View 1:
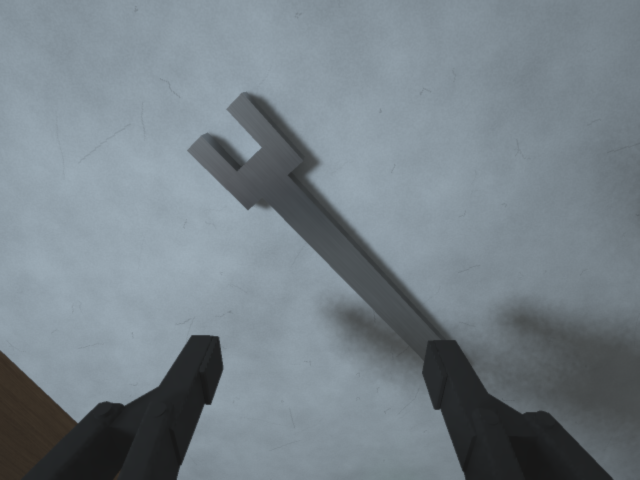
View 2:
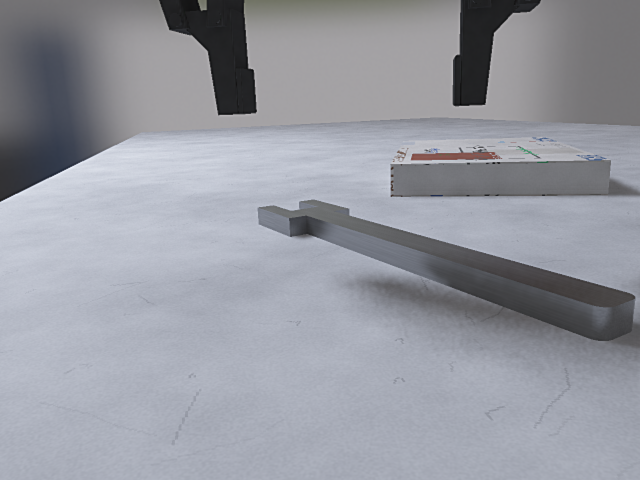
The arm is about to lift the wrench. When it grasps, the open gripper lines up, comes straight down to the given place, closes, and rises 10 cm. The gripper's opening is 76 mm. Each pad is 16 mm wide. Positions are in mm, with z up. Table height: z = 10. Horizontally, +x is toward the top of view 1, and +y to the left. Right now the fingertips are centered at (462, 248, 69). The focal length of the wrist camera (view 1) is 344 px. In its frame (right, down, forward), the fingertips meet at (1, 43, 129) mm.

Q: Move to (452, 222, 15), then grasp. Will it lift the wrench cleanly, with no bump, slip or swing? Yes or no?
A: Yes

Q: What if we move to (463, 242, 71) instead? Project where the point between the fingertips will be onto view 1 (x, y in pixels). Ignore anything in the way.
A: (341, 356)

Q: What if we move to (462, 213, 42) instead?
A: (402, 310)
